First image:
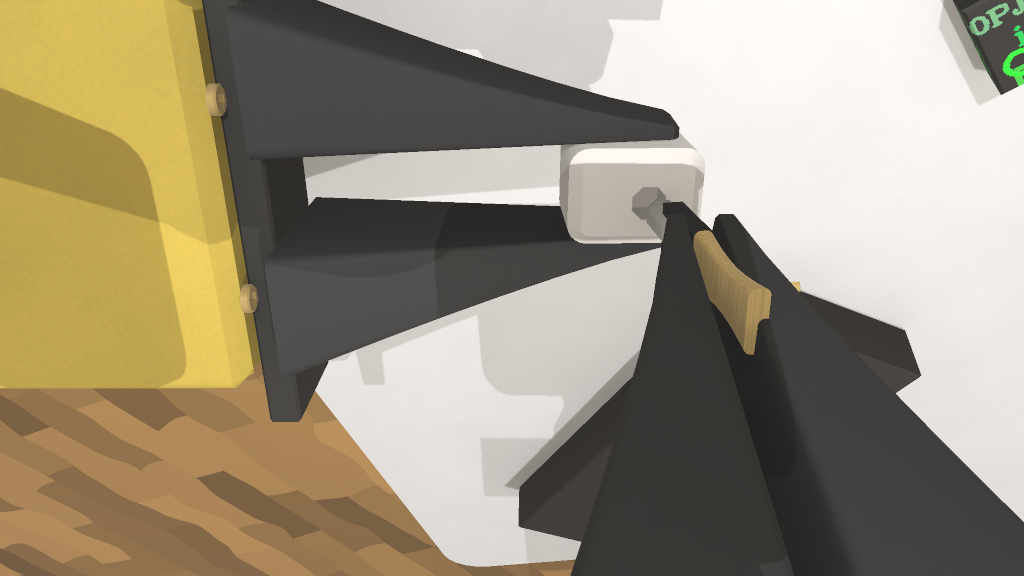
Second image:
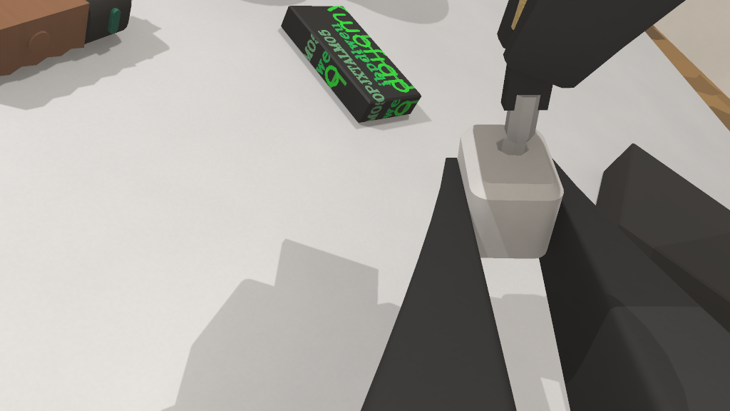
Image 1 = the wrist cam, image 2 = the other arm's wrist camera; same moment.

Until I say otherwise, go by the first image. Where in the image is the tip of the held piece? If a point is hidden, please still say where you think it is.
x=659, y=212
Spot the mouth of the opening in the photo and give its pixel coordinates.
x=649, y=203
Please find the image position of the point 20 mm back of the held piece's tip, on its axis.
x=700, y=258
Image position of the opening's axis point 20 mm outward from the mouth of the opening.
x=677, y=248
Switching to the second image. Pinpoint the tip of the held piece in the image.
x=518, y=137
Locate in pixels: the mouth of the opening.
x=512, y=146
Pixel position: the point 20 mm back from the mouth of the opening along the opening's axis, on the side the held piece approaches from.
x=533, y=43
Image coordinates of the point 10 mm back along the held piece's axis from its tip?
x=527, y=87
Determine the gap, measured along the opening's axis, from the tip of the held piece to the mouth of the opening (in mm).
1 mm
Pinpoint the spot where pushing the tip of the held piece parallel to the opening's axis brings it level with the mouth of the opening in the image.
x=517, y=140
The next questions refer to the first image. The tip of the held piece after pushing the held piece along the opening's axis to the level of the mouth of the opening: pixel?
x=659, y=211
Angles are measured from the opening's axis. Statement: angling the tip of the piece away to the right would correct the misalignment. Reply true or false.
true
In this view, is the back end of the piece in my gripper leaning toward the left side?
No
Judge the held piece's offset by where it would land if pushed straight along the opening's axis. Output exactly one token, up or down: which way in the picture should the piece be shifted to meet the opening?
up
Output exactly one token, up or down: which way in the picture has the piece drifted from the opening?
down
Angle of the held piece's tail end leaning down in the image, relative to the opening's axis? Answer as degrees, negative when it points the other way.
0
